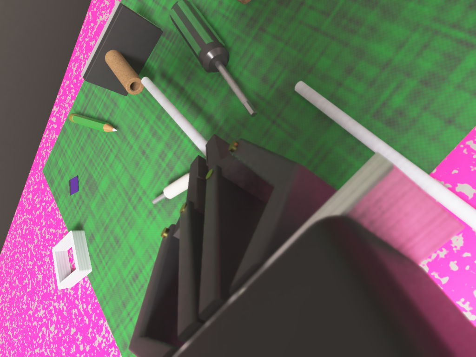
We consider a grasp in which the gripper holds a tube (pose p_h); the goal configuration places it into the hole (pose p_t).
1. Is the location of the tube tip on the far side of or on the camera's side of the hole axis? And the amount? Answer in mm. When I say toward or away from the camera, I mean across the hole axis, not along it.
camera's side, 3.8 mm
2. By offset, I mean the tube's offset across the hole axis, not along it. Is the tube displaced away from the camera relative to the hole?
No
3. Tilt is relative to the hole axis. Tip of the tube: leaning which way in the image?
Left
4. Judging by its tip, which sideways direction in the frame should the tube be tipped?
Right
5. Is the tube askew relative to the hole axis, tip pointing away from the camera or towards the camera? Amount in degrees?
away, 2 deg
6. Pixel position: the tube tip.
[145, 80]
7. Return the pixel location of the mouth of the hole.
[135, 86]
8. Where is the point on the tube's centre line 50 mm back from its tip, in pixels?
[176, 115]
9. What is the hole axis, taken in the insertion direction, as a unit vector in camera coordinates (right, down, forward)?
[-0.56, -0.67, 0.49]
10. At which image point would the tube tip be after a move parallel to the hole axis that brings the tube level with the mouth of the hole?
[141, 76]
